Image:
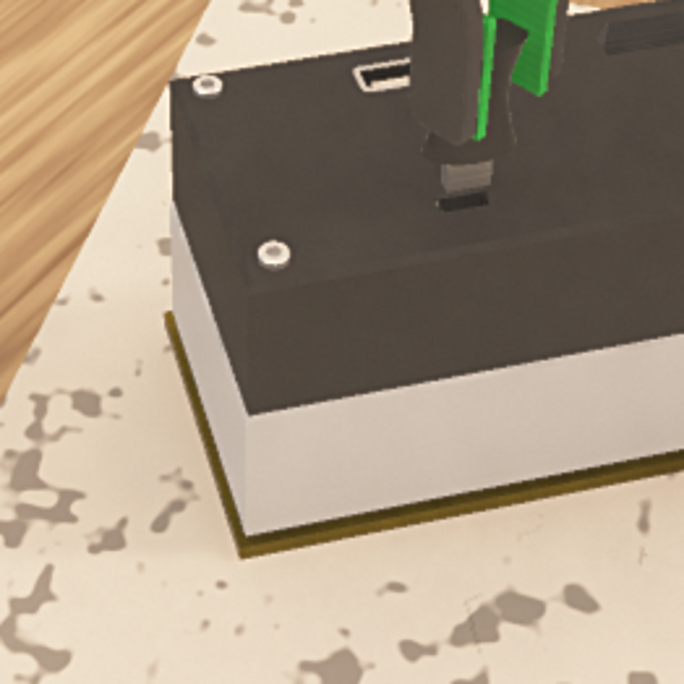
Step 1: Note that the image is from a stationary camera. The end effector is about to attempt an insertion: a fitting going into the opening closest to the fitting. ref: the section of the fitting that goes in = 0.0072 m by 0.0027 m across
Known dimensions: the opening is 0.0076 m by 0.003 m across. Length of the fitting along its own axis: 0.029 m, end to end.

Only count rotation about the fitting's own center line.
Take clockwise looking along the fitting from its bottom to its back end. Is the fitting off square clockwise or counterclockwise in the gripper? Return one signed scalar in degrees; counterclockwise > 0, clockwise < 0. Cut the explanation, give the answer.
+31.1
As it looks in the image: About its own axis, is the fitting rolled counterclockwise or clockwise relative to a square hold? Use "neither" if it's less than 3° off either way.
Clockwise
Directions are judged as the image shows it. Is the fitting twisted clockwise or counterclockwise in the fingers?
Clockwise
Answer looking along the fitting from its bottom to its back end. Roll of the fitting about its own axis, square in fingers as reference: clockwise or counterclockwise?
Counterclockwise
